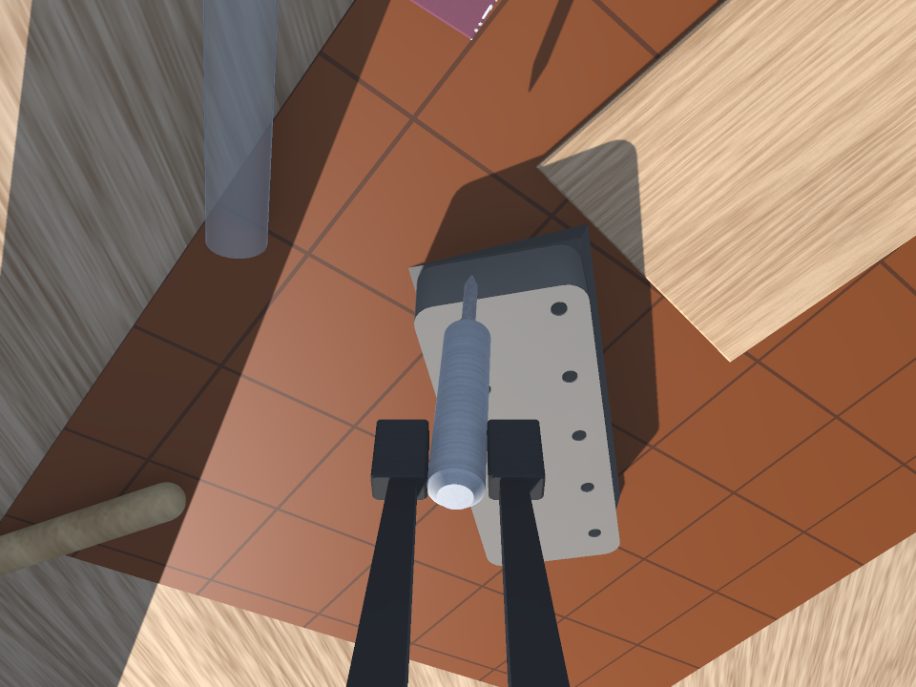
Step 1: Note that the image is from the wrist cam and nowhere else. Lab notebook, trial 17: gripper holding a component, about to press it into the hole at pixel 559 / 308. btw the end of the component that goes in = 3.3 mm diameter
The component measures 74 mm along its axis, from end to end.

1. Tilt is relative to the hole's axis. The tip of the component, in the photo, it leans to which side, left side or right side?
right
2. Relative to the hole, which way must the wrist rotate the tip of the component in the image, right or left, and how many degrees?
Left, 2.7 degrees
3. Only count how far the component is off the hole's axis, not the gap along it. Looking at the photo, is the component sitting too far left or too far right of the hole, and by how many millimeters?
Too far left, 22 mm
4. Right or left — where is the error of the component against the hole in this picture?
Left
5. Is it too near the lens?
Yes
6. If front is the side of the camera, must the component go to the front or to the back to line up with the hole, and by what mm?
To the back, 18 mm.
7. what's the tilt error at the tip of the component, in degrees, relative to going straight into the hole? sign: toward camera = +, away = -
-3.7°
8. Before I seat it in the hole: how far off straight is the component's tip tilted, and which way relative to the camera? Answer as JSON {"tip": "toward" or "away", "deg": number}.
{"tip": "away", "deg": 3.7}
